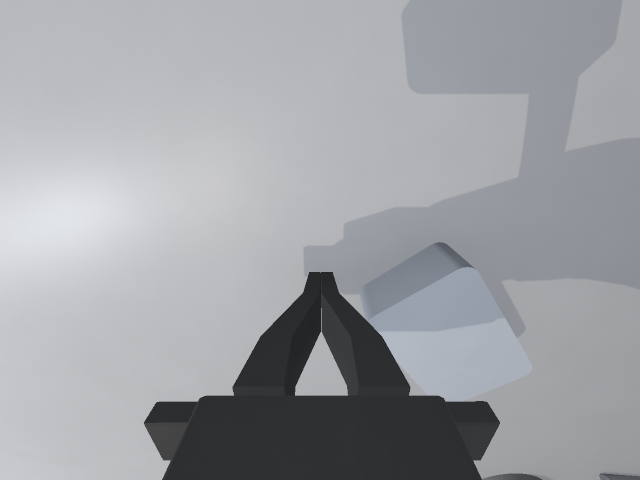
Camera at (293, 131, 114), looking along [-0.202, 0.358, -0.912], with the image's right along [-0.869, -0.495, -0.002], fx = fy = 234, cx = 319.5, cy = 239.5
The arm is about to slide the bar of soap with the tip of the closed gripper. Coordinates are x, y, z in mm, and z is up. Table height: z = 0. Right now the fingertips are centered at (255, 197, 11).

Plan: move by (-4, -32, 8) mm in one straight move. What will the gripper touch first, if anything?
Nothing

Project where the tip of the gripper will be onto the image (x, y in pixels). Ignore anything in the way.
(364, 254)

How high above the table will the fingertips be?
19 mm

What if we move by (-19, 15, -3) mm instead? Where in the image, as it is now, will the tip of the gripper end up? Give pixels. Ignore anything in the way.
(336, 318)

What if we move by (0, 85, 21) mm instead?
(248, 417)

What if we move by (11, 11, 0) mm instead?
(293, 297)

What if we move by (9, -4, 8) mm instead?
(309, 287)
